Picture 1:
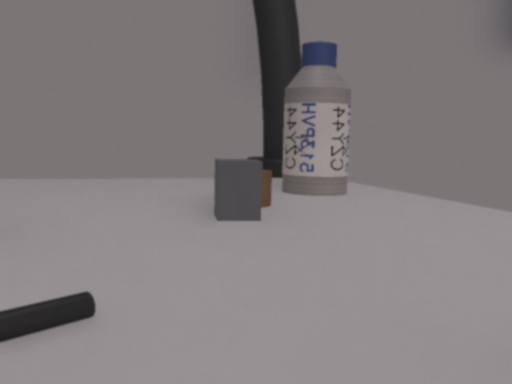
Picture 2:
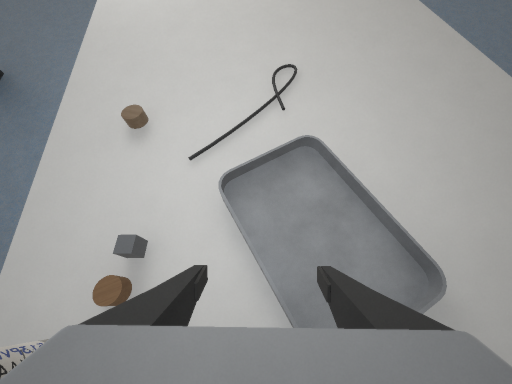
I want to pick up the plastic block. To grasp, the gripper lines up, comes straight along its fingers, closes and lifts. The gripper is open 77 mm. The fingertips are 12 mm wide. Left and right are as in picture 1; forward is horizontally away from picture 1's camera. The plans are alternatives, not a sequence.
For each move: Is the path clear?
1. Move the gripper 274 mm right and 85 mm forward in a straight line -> Yes
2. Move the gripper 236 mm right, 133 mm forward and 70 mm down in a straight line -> No
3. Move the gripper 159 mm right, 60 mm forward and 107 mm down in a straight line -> No
